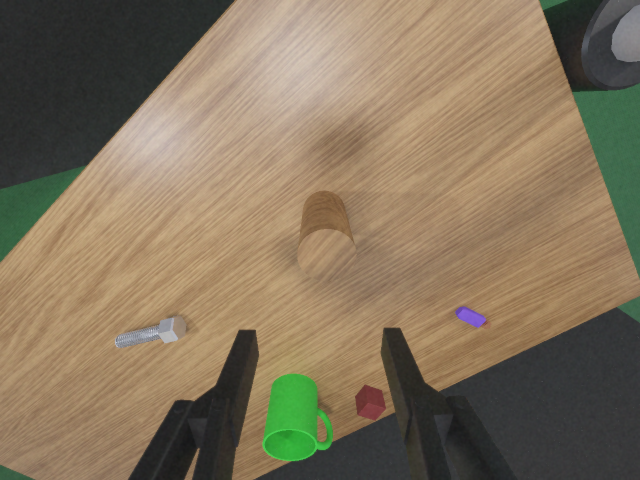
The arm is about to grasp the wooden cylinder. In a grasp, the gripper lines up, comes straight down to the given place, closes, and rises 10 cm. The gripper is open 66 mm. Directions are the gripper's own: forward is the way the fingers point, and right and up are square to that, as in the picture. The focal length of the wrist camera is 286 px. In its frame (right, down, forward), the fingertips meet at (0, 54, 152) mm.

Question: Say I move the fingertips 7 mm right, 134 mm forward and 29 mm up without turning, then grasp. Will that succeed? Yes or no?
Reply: No

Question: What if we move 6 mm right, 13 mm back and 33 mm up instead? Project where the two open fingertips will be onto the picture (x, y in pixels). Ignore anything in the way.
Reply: (257, 310) and (407, 308)

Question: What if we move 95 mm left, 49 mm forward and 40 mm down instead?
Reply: (147, 335) and (236, 333)
